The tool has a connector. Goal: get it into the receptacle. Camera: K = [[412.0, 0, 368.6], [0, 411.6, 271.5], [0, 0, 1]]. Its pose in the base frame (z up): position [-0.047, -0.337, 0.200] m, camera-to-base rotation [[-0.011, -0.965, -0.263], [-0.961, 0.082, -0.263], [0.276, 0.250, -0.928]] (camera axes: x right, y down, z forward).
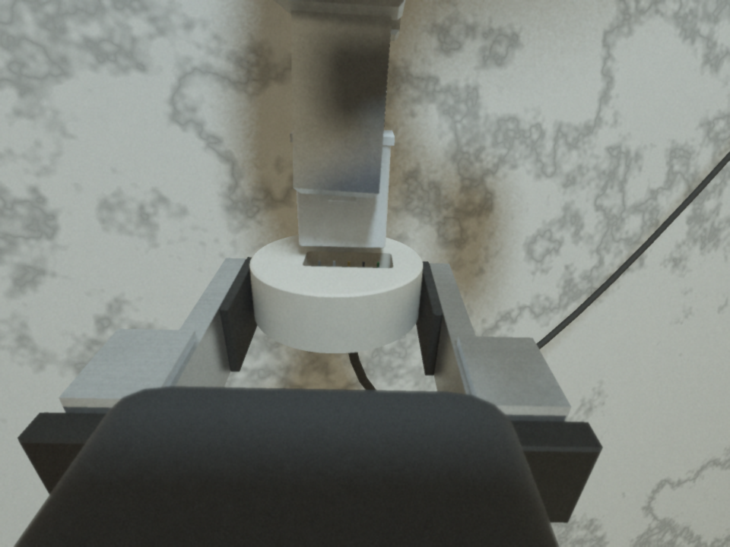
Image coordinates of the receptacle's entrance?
(348, 259)

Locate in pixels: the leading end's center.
(343, 239)

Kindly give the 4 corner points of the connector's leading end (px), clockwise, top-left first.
(303, 231), (384, 234), (385, 248), (298, 246)

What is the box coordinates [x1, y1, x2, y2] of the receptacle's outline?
[301, 251, 393, 268]

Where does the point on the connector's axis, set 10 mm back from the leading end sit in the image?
(343, 206)

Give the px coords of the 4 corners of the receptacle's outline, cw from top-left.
(307, 251), (391, 253), (393, 268), (301, 266)

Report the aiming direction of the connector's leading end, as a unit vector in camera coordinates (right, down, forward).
[-0.03, 0.89, 0.45]

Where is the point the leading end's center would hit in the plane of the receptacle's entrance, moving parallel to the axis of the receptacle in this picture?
(343, 252)

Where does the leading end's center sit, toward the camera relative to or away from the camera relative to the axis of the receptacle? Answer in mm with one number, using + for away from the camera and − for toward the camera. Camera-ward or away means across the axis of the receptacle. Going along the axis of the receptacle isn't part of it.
5.4

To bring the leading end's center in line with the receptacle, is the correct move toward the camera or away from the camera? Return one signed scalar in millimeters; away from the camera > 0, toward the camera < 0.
-5.4

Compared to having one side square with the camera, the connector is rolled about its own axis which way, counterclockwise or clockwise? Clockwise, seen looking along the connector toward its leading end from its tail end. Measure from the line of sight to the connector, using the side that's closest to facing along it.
clockwise

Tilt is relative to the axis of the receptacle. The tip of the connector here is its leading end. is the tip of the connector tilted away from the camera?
yes

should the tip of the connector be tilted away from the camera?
no

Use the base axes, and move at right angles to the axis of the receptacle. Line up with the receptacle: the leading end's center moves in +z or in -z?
+z

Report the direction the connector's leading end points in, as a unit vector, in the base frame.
[-0.98, -0.01, -0.20]

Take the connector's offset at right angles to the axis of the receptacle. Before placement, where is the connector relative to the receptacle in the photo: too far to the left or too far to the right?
It's too far to the left.

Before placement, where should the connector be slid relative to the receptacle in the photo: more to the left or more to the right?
It should be slid more to the right.

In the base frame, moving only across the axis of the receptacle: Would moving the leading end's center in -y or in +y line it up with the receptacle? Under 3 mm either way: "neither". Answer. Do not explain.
neither

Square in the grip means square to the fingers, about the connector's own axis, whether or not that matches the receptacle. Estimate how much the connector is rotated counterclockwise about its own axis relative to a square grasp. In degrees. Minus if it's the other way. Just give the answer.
2.8

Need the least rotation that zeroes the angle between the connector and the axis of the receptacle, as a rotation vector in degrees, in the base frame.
[0, 3, -1]

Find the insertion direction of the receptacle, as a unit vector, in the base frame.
[-0.99, 0.00, -0.15]

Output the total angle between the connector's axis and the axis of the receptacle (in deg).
3.4

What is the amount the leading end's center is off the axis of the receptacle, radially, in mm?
5.6
